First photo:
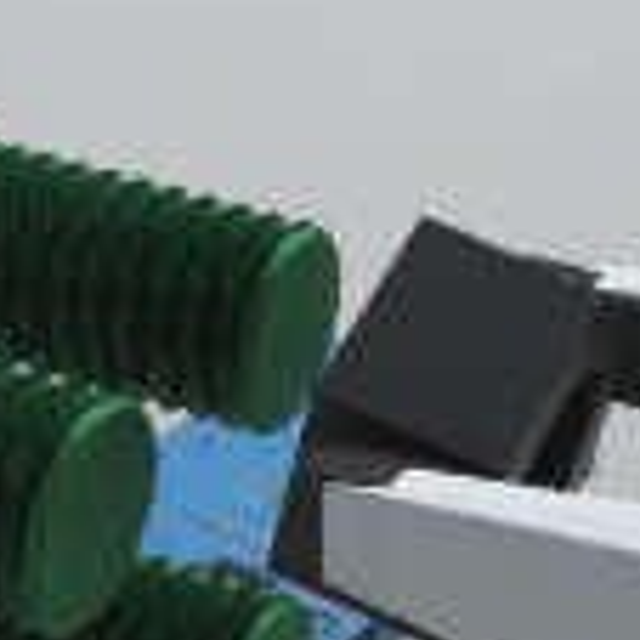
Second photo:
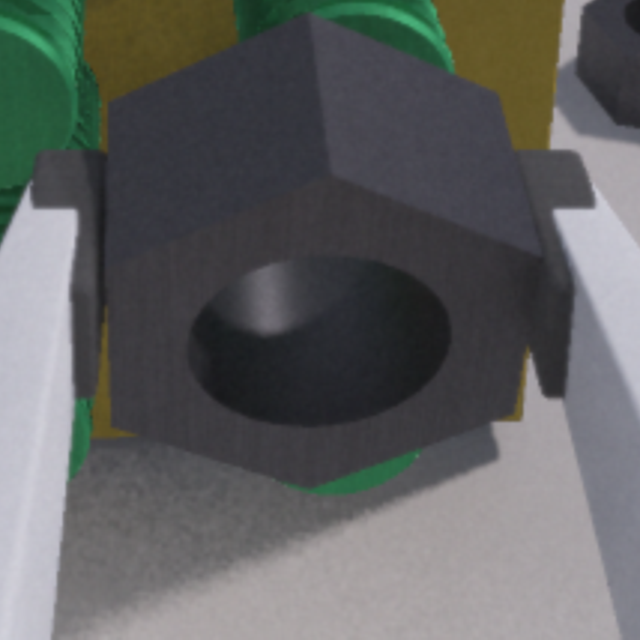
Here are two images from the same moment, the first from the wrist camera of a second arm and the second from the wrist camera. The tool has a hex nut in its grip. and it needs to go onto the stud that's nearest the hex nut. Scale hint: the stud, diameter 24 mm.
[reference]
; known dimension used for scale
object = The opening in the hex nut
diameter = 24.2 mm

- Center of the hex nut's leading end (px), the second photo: (299, 174)
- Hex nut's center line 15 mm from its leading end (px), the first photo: (501, 454)
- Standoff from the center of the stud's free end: 12 mm
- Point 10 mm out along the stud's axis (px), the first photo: (383, 356)
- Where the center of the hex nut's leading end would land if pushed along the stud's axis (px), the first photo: (266, 365)

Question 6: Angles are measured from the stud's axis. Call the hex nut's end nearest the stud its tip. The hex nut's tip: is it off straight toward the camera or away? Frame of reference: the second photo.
Toward, by 9°.

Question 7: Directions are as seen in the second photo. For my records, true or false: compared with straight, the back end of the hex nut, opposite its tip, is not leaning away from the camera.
False
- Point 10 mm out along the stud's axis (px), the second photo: (366, 156)

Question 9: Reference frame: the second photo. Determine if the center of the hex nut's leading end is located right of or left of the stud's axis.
Left

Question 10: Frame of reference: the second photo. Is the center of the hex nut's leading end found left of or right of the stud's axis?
Left
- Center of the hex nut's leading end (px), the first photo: (371, 395)
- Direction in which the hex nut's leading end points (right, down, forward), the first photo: [-0.90, -0.39, 0.16]
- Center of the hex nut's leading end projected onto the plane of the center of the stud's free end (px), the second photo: (288, 104)
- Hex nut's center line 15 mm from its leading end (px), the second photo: (313, 296)
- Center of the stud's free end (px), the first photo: (297, 332)
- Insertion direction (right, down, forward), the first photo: [-0.94, -0.24, 0.23]
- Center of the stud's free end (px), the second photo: (353, 99)

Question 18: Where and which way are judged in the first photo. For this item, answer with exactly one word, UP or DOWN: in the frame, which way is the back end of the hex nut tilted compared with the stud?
DOWN

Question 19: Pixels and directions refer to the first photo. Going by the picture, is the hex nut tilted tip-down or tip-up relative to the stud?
tip-up
